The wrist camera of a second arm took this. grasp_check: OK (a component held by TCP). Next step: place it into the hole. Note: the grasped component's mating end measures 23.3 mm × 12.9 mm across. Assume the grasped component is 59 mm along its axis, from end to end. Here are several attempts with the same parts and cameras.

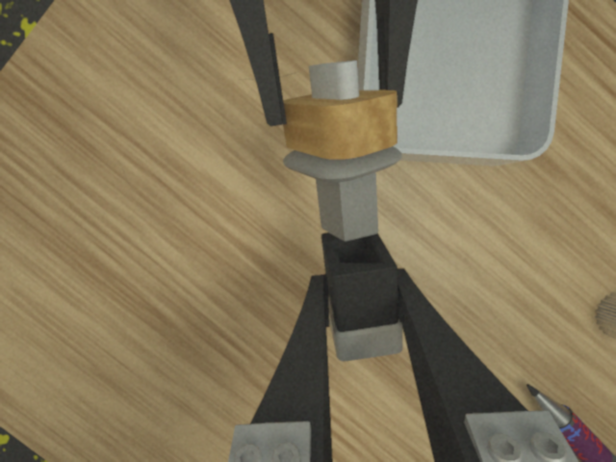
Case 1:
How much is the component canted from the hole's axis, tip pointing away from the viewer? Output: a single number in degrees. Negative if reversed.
0.0
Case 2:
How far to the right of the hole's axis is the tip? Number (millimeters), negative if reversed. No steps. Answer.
-2.9
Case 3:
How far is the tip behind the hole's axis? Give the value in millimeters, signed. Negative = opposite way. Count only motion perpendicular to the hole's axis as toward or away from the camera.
5.9
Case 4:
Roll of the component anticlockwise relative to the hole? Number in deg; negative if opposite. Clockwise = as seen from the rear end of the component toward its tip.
27.1

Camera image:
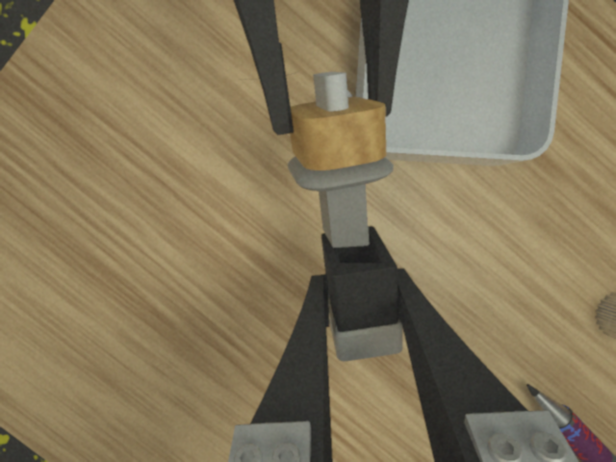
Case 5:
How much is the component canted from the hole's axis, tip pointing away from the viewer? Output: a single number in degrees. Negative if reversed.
0.0
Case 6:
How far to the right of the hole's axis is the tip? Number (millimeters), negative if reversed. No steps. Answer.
-4.1
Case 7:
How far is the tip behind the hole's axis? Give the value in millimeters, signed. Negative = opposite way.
6.3
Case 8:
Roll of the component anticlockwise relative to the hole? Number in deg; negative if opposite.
6.8

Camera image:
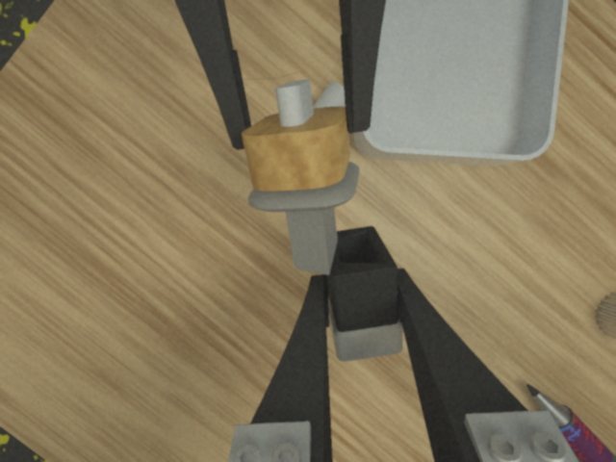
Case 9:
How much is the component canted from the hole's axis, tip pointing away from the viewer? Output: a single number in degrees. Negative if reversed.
0.0
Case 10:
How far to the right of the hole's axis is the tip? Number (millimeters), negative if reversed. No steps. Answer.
-14.6
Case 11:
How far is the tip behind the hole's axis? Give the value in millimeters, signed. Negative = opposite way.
-7.7
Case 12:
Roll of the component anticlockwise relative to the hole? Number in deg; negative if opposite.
-15.4

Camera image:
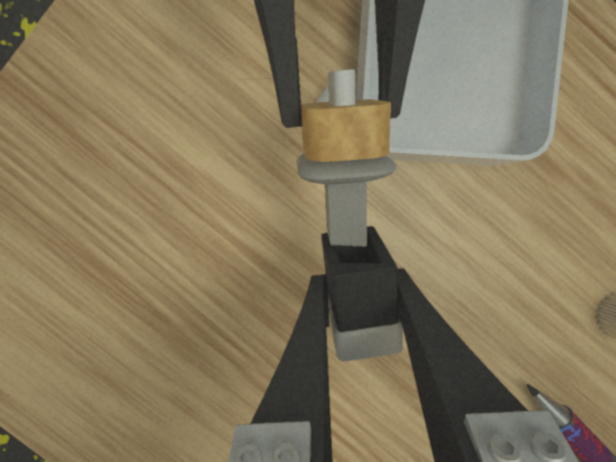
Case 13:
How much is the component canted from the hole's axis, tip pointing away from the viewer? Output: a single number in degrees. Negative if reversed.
-4.2
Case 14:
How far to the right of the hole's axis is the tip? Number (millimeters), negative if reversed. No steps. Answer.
-3.6
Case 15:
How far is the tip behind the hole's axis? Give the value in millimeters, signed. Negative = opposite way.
5.9
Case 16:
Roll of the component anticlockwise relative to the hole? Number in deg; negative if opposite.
-1.5

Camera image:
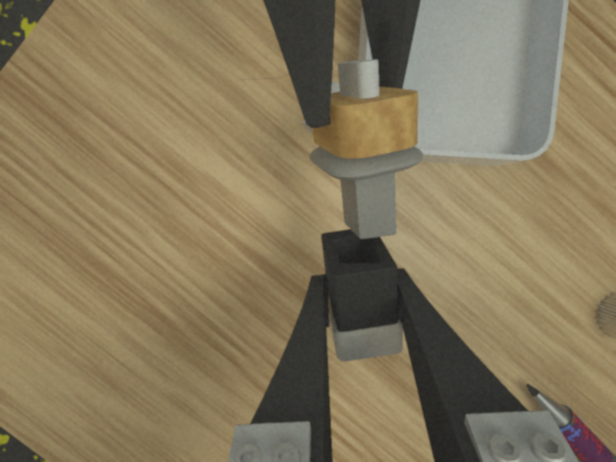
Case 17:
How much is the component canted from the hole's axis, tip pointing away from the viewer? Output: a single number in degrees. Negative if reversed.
0.0
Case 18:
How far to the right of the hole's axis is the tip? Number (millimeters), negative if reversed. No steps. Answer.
5.1
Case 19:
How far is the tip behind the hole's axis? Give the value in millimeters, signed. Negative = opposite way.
7.6
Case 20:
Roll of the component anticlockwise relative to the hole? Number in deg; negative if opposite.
12.0

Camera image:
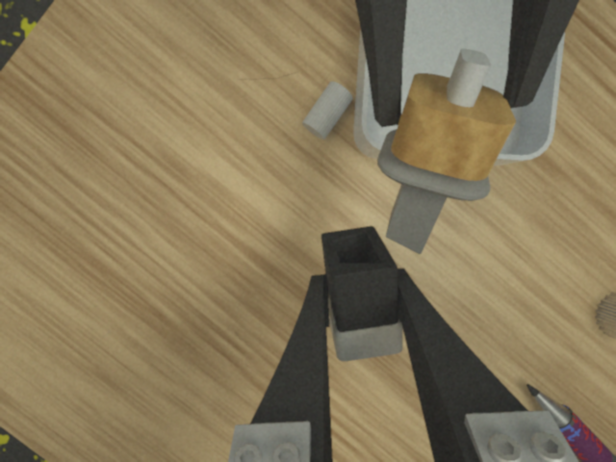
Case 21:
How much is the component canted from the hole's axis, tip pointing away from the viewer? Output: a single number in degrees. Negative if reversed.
9.4
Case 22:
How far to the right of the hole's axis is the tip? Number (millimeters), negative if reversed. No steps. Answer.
18.5
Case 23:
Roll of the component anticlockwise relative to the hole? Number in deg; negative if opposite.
-21.9

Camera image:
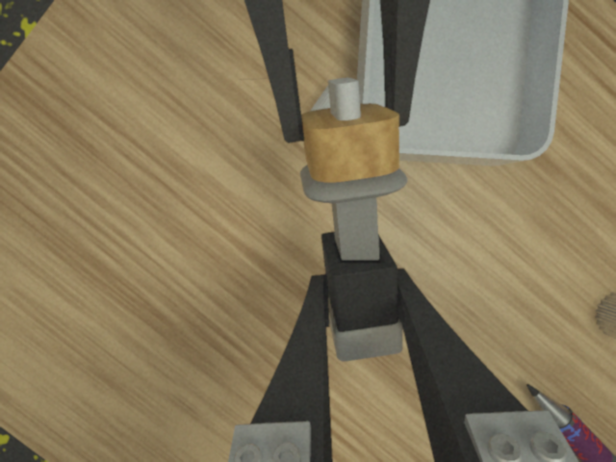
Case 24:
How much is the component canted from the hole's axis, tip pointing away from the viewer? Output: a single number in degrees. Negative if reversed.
0.0
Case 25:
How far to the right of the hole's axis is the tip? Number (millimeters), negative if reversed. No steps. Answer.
0.0
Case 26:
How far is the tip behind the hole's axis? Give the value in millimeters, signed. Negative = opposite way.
0.0
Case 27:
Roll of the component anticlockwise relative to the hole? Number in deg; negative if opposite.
0.0
